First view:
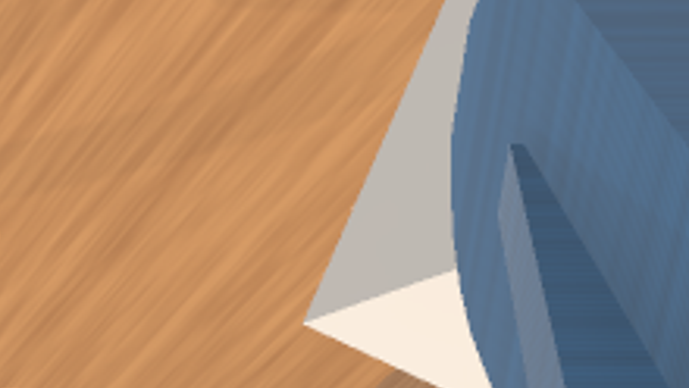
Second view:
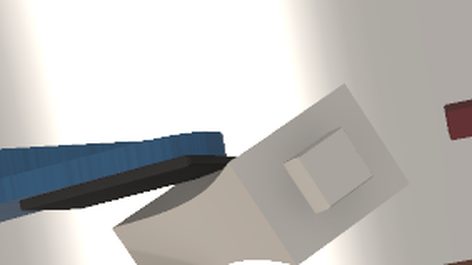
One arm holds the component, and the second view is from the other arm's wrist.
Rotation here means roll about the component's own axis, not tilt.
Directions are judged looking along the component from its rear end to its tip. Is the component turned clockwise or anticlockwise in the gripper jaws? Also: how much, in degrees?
25° clockwise
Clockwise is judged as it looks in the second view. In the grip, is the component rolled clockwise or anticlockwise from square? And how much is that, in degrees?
25° anticlockwise
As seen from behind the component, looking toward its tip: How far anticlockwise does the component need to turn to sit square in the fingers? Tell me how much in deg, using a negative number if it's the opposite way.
25
